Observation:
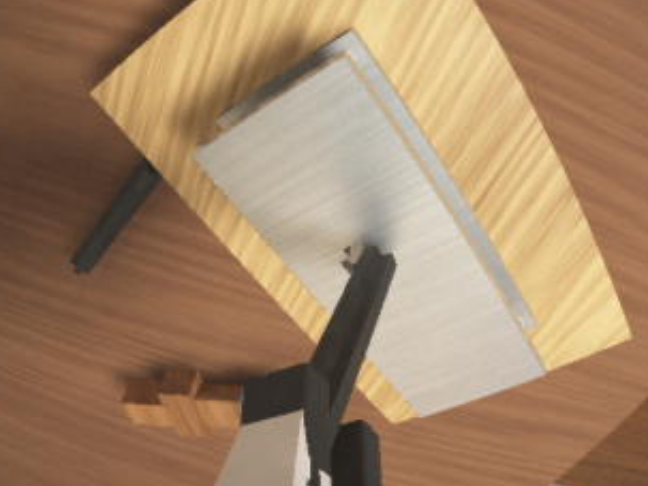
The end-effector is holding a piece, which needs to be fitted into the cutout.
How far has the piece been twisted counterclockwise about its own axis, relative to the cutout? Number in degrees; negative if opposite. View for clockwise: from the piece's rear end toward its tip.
-8

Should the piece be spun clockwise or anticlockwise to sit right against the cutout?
anticlockwise

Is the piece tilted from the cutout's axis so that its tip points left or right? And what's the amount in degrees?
9 degrees right

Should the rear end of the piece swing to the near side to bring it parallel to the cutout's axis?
No

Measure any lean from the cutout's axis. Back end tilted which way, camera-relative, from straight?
Toward the camera.

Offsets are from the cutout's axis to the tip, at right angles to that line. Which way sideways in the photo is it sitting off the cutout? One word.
right

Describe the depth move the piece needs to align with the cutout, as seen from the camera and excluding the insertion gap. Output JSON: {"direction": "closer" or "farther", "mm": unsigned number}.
{"direction": "farther", "mm": 2}

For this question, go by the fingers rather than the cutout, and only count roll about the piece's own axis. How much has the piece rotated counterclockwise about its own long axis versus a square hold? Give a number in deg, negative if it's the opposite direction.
+2

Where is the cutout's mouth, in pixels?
(362, 260)

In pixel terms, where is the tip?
(377, 263)

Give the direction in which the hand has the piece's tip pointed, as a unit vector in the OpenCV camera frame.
[0.29, -0.49, 0.82]

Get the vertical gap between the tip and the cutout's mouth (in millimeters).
3

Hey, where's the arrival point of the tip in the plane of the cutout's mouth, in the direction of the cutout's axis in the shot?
(377, 254)
